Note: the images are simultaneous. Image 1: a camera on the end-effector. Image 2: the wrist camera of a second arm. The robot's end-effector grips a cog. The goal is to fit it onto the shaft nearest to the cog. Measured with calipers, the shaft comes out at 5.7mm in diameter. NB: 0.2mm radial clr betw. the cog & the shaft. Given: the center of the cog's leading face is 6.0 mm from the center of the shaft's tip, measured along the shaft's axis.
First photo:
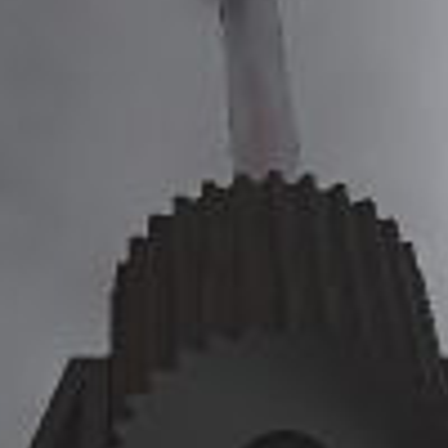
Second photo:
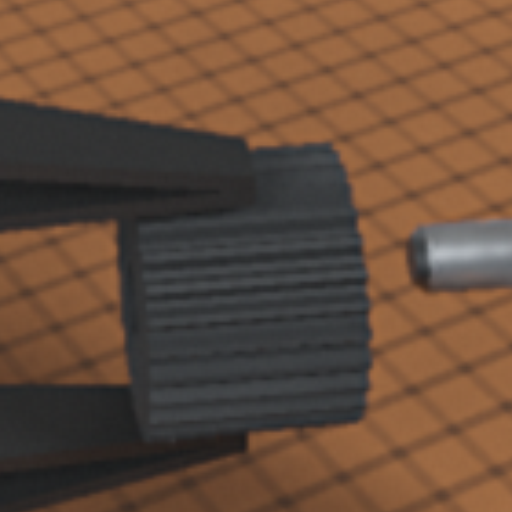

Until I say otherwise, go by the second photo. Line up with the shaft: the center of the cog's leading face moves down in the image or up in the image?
Up
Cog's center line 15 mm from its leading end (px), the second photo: (159, 296)
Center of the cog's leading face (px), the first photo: (267, 303)
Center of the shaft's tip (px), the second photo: (411, 260)
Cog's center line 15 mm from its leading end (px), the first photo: (281, 443)
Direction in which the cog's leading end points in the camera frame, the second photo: [1.00, -0.07, 0.05]
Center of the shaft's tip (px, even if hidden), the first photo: (276, 246)
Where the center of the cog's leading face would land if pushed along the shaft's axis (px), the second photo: (412, 276)
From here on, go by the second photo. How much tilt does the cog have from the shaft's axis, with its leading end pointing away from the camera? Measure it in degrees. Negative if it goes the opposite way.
1
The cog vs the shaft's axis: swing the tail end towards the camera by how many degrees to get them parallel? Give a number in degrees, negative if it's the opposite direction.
-1
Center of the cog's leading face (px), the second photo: (340, 281)
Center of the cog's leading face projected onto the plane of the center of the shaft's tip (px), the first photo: (262, 256)
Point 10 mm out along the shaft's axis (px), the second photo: (290, 267)
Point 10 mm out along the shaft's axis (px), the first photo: (286, 326)
